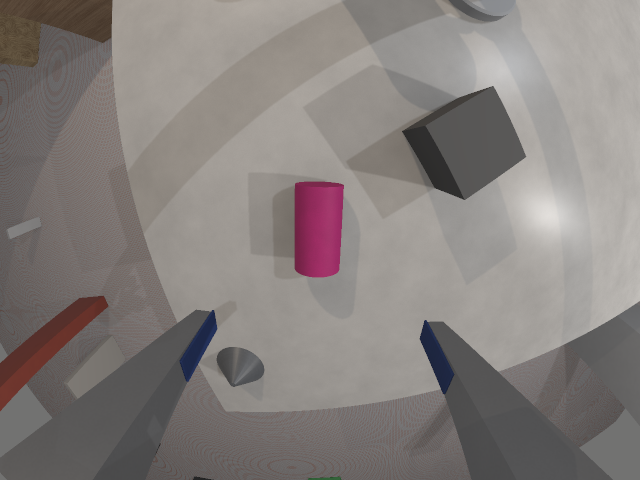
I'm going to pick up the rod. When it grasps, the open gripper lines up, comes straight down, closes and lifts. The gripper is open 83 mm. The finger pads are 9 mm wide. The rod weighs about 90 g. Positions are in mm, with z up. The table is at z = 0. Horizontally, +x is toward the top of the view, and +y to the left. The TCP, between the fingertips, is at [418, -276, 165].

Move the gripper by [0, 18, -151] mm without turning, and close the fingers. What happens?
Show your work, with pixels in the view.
Open fingertips: [258, 223] and [349, 227]
Their height above the table: 13 mm
Way in: clear.
The fingers overlap it by 28 mm from their tips.
Width at the pads: 40 mm
Once gripped, the pads press on it head-on.
Weight: about 90 g
Center of mass: [318, 227], 1 mm horizontally from the middle of where it's gripped
The pads can hold that.
Answer: It's held firmly, and lifts cleanly.
